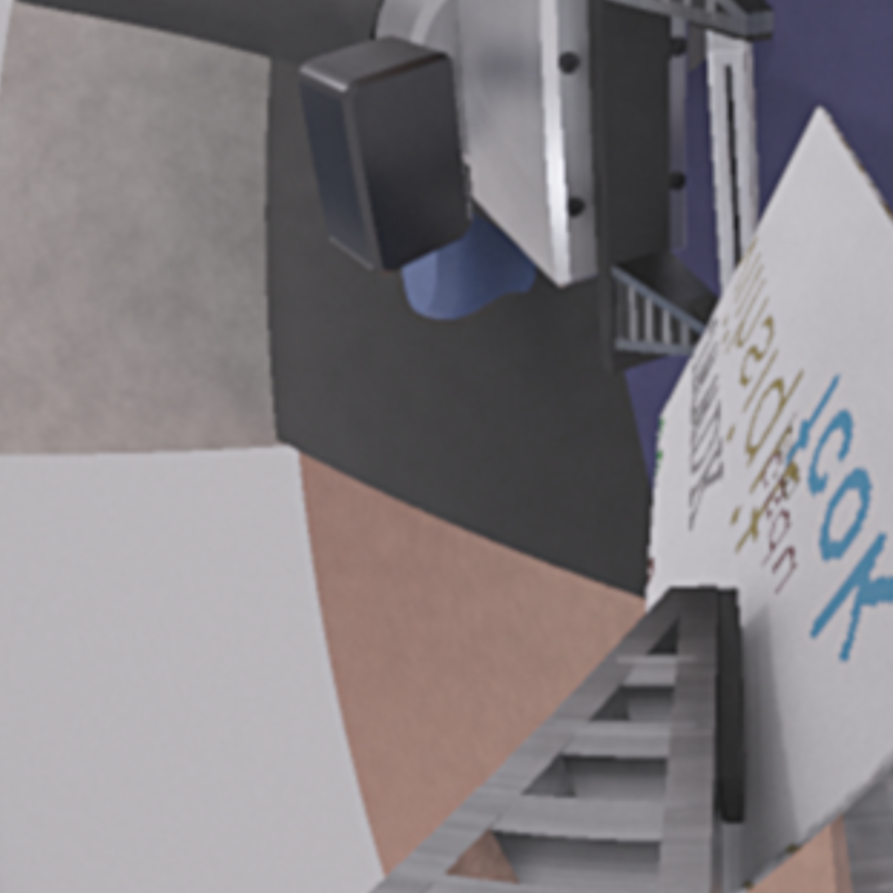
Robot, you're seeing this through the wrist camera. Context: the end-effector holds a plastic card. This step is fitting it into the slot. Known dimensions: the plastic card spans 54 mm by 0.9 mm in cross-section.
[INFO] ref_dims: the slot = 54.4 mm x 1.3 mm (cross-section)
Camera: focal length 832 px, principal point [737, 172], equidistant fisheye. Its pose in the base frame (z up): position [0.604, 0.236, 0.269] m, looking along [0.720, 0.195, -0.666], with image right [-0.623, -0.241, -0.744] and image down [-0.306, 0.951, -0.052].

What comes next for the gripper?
Roll the plastic card 28° counterclockwise, as seen from its tail end. Then guide it straight in.
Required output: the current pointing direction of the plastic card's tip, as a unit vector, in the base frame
[0.80, -0.07, -0.60]
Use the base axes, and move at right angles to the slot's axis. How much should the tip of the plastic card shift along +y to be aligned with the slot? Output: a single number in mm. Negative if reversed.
0.1
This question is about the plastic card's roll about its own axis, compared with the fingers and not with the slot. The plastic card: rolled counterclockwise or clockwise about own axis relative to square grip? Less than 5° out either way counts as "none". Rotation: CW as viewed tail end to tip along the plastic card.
Clockwise
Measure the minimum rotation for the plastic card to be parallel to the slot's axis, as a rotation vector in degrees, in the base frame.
[0, 2, -1]
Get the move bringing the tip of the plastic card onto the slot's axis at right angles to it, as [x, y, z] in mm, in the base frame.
[-0.1, 0.1, -0.1]
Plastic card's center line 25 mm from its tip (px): [744, 360]
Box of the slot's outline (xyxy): [724, 70, 747, 361]
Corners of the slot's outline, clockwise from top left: [724, 70], [732, 70], [747, 361], [739, 361]
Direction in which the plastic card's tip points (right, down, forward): [-0.04, -0.28, 0.96]
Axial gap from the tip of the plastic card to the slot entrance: 21.1 mm
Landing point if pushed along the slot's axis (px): [736, 224]
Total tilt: 2°
